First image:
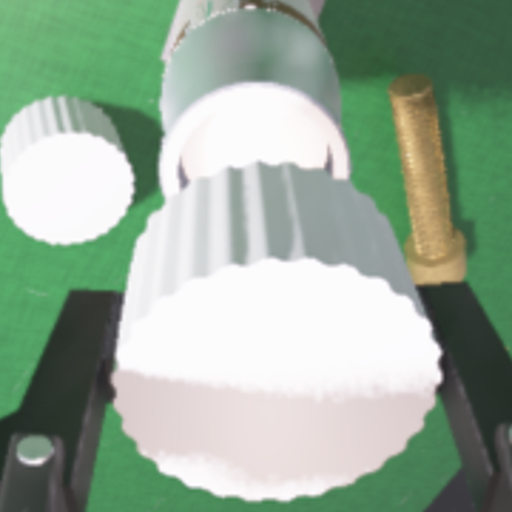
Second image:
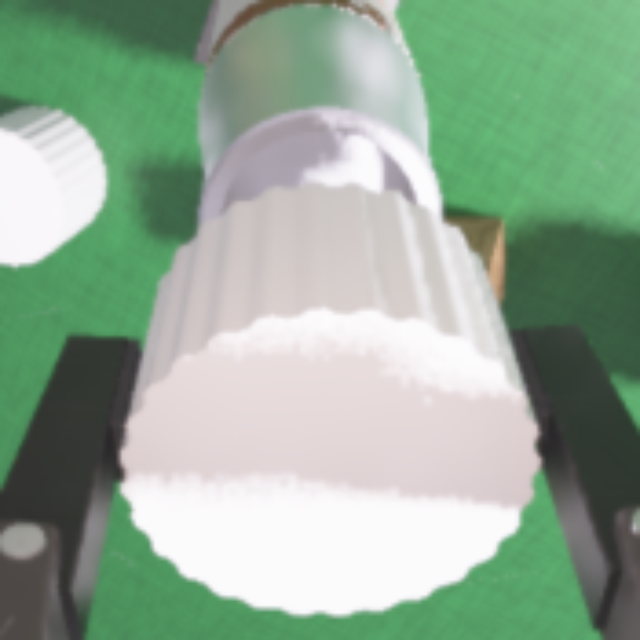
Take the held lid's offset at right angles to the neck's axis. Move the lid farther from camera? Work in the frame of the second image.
Yes

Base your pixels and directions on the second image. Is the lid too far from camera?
No

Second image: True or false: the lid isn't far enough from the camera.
True
